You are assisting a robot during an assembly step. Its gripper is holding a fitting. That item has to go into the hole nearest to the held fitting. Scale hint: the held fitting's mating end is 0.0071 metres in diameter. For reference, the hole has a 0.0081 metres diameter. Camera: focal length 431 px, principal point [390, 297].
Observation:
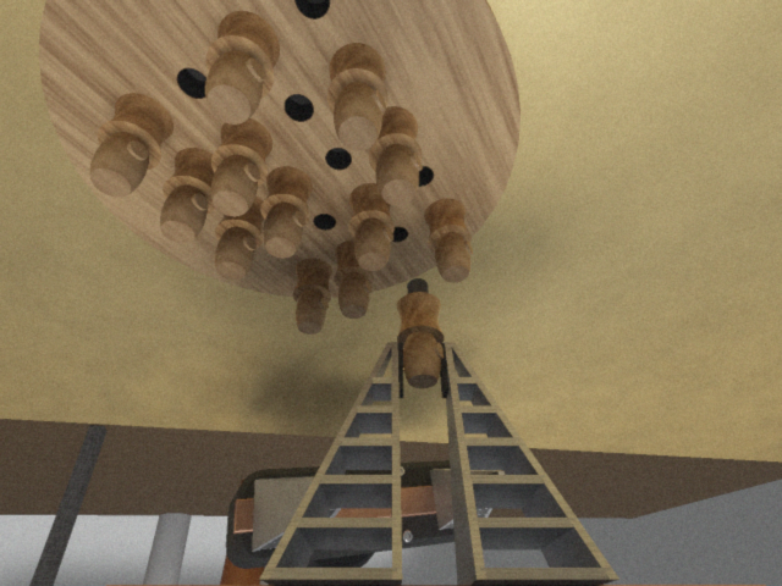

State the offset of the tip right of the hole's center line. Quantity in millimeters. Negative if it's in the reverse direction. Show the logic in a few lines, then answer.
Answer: Tip at [417, 284], hole at [397, 234]
Gap along the axis ≈ 22.4 mm
Pushed straight in, it lands at [412, 237]
Its miss has a component of 14.6 px right
Scale that way ≈ 2.72 px/mm
Offset = 14.6 / 2.72 = 5.4 mm
So: 5.4
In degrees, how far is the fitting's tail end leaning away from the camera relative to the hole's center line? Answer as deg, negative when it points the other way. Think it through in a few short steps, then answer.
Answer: Tip at [417, 284]
30 mm back along its center line: [421, 361]
If it were straight, that would be at [426, 363]
The difference has a component of 2.7 px closer to the camera
At about 1.58 px/mm, that's 2.7 / 1.58 = 1.7 mm
Its tail end leans asin(1.7 / 30) = 3° that way, so its tip points farther from the camera
So: -3
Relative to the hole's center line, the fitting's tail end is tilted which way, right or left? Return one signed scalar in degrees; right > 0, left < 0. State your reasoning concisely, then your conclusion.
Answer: Tip at [417, 284]
30 mm back along its center line: [421, 361]
If it were straight, that would be at [426, 363]
The difference has a component of 4.3 px left
At about 3.38 px/mm, that's 4.3 / 3.38 = 1.3 mm
Its tail end leans asin(1.3 / 30) = 2° that way, so its tip points right
So: -2
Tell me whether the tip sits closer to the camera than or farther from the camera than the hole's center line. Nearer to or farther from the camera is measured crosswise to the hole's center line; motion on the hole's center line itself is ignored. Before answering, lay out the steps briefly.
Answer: Tip at [417, 284], hole at [397, 234]
Gap along the axis ≈ 22.4 mm
Pushed straight in, it lands at [412, 237]
Its miss has a component of 4.5 px farther from the camera
Scale that way ≈ 1.92 px/mm
Offset = 4.5 / 1.92 = 2.3 mm
So: farther
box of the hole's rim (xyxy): [386, 226, 408, 242]
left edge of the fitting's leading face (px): [407, 285]
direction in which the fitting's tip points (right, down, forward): [0.00, -0.77, 0.64]
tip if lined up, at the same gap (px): [401, 282]
